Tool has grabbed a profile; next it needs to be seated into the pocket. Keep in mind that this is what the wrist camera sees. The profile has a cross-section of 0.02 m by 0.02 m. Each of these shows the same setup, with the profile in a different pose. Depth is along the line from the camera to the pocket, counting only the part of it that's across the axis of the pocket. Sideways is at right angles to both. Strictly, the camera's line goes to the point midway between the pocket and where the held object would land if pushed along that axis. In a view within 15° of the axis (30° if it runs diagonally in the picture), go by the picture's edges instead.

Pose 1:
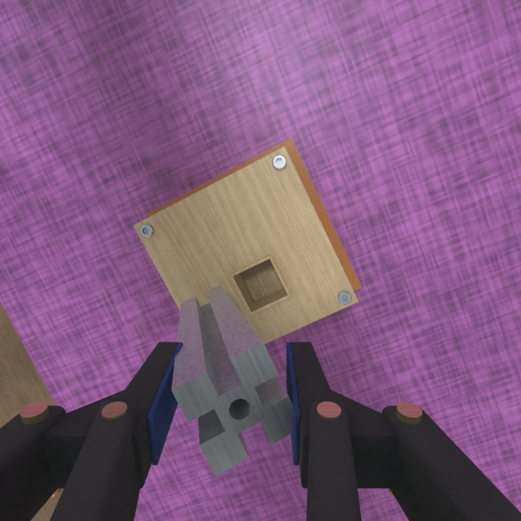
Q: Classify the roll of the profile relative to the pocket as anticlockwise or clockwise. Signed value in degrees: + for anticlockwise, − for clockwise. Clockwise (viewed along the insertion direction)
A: -2

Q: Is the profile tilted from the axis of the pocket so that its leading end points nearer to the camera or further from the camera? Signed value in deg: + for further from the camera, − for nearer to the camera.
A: +13

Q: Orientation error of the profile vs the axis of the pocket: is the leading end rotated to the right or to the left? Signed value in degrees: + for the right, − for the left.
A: -10

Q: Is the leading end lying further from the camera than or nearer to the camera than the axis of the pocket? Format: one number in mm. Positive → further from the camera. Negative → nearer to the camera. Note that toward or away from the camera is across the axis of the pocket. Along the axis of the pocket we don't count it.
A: +20.1
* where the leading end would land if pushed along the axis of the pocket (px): (214, 306)

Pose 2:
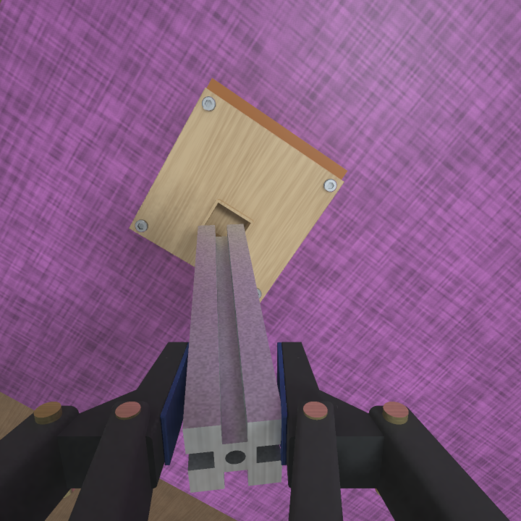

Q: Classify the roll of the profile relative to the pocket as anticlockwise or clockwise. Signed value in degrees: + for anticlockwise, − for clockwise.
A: +33

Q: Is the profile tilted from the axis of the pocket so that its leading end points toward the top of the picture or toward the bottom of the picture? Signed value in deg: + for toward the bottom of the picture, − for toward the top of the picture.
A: -9

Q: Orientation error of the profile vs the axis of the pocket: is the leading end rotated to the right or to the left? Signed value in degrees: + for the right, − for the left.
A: -8

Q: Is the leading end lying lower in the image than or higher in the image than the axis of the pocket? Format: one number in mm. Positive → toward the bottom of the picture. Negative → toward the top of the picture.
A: +0.2
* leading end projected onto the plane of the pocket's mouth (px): (228, 229)
